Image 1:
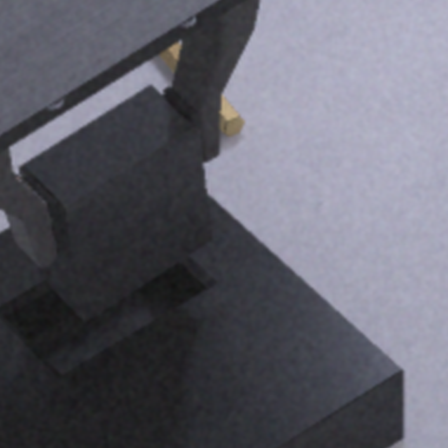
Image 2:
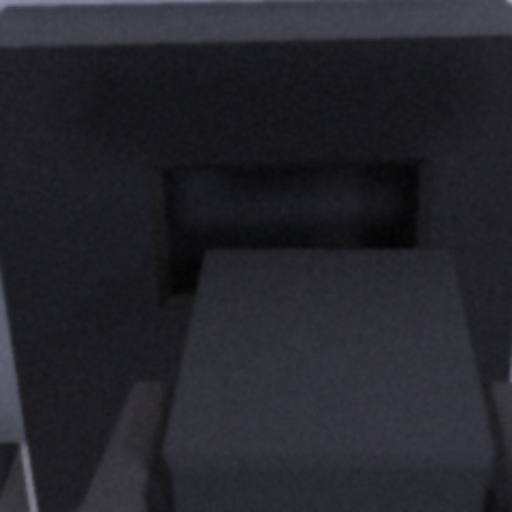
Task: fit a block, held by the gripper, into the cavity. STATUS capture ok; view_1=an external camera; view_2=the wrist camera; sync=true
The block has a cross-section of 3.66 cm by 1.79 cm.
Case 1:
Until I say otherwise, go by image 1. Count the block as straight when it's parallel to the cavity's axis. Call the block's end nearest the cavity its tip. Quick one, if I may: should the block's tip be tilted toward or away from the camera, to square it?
Toward
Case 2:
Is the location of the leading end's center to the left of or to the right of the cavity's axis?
right
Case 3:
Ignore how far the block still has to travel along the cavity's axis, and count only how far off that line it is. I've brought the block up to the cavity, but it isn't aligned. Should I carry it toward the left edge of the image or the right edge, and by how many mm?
The left edge, 6.0 mm
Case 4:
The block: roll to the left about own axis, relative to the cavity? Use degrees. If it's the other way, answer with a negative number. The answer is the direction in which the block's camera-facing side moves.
0
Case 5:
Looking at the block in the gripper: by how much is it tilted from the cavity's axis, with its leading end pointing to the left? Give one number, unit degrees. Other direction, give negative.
-2
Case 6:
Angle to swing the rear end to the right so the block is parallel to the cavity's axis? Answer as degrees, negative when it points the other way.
+2
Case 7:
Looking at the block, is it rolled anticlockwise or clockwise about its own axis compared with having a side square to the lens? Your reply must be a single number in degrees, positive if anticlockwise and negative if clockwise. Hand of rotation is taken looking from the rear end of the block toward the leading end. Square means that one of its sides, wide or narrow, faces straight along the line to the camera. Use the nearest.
+29
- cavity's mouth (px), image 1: (105, 296)
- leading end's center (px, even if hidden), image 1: (126, 260)
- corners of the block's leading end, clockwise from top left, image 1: (46, 278), (165, 201), (207, 241), (86, 320)
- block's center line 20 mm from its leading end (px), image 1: (118, 205)
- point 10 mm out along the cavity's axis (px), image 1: (101, 267)
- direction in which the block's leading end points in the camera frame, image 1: [0.06, 0.55, 0.83]
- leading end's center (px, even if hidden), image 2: (328, 294)
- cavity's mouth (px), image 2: (293, 236)
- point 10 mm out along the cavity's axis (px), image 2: (295, 268)
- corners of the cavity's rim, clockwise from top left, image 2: (160, 177), (421, 168), (416, 291), (170, 301)
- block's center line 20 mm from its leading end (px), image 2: (328, 386)
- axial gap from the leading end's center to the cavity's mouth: 12.0 mm
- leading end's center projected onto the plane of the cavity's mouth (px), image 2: (323, 253)
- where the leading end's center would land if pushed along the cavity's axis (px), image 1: (131, 295)
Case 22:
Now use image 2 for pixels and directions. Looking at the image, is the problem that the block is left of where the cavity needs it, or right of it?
It's right of it.
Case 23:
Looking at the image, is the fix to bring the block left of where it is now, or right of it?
The fix is to bring it left.
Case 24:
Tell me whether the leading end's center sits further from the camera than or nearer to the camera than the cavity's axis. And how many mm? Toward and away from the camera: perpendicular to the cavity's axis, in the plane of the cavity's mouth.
further, 3.9 mm
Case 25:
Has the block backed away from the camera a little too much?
Yes
